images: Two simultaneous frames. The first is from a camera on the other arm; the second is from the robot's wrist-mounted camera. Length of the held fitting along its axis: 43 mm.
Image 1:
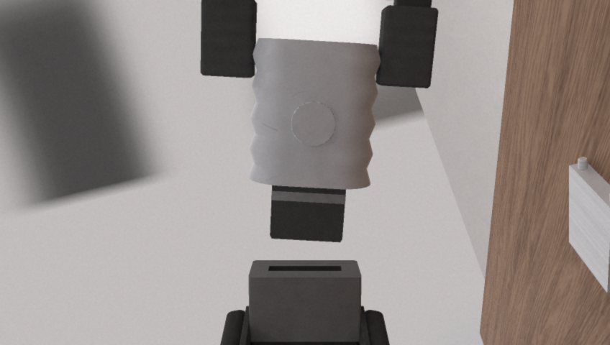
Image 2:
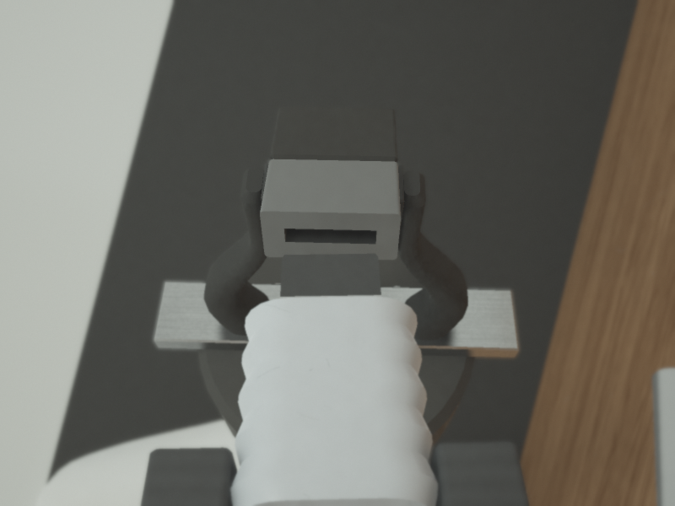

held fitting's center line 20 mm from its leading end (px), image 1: [311, 150]
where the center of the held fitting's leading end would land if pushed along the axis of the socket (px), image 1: [305, 267]
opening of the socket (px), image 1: [305, 268]
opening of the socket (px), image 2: [330, 236]
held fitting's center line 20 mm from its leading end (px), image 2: [332, 362]
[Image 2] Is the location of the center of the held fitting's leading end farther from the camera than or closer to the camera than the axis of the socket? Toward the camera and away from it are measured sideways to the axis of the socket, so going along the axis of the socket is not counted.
closer
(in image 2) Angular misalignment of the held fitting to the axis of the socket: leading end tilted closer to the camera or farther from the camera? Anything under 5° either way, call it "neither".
neither
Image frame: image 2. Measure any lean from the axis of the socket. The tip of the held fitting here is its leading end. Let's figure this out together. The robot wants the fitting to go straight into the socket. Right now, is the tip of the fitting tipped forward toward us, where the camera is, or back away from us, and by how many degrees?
Forward toward us, 3 degrees.
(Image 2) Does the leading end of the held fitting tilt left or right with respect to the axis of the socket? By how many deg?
3° left
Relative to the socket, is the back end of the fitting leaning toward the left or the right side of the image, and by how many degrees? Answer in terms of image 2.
Toward the right side, 3 degrees
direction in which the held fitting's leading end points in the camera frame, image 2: [-0.02, -0.75, 0.66]
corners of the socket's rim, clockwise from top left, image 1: [269, 265], [340, 265], [341, 271], [268, 271]
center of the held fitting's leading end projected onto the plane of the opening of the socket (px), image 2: [331, 232]
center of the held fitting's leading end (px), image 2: [330, 259]
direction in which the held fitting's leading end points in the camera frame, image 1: [-0.06, 0.98, 0.21]
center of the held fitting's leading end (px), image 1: [305, 238]
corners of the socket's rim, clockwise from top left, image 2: [284, 228], [376, 230], [375, 244], [285, 242]
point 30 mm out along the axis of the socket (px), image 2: [321, 380]
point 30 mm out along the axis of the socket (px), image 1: [305, 134]
